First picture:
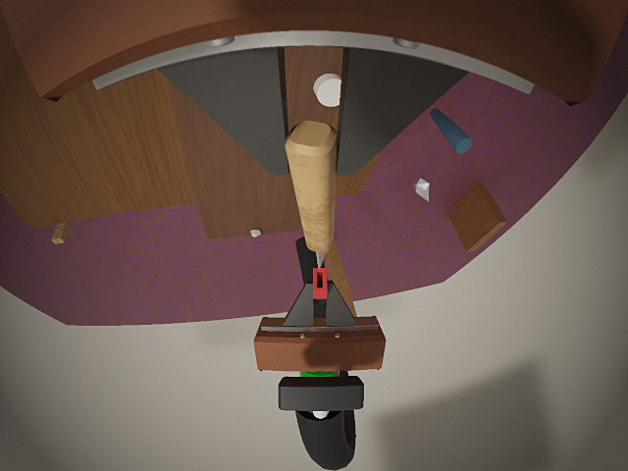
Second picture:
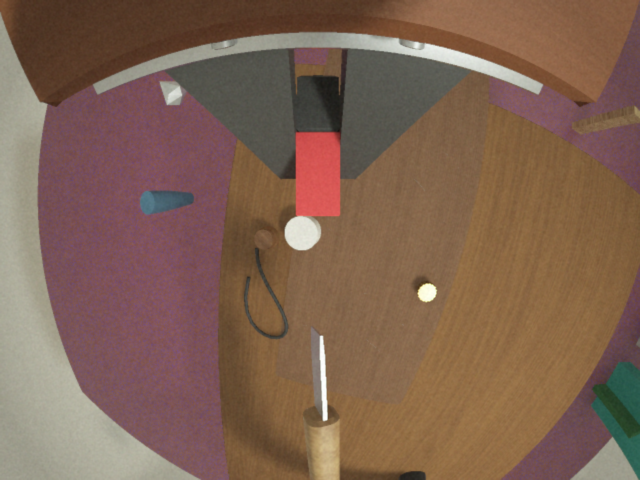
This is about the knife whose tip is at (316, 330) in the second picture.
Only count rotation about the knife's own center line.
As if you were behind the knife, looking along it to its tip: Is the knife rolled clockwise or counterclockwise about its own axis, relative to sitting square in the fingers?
Clockwise
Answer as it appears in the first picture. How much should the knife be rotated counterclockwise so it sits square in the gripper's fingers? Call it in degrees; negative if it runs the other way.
19
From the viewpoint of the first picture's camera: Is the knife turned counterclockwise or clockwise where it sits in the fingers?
Clockwise
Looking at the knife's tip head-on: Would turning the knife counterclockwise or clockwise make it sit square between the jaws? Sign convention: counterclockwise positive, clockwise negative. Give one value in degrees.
-19
